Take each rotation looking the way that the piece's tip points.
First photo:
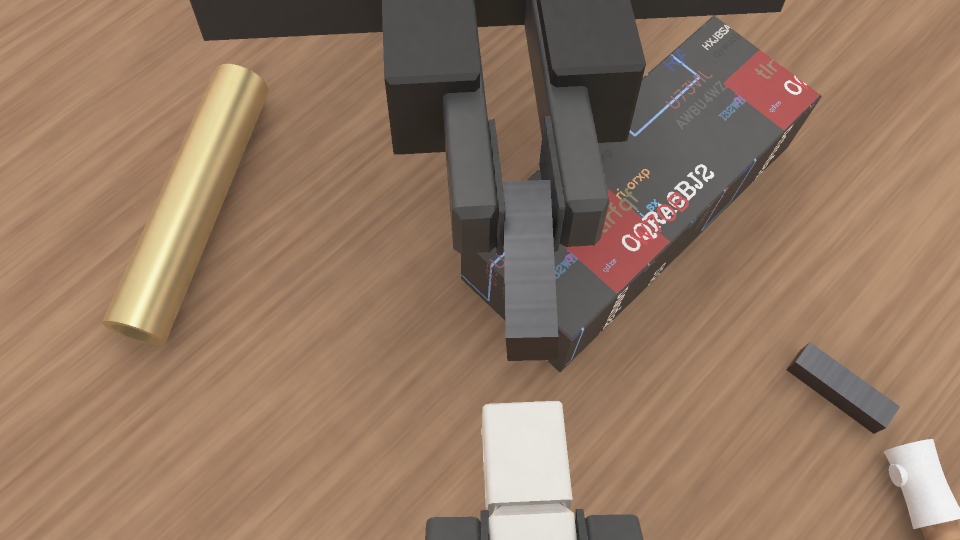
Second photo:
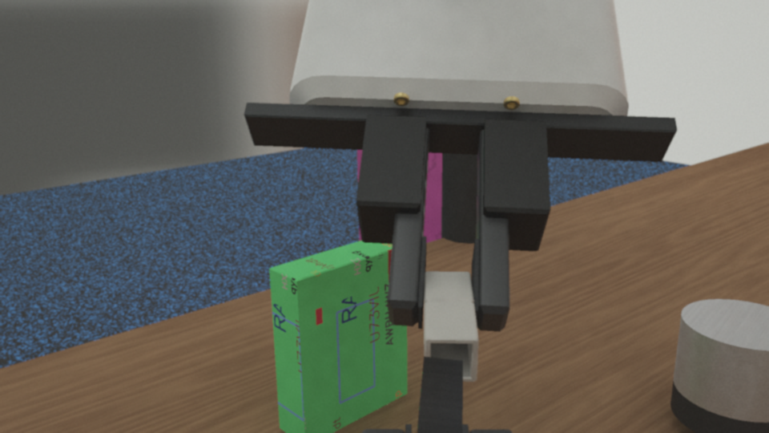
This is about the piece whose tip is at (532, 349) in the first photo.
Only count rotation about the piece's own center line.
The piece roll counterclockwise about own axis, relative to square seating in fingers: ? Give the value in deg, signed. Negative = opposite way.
-4.1
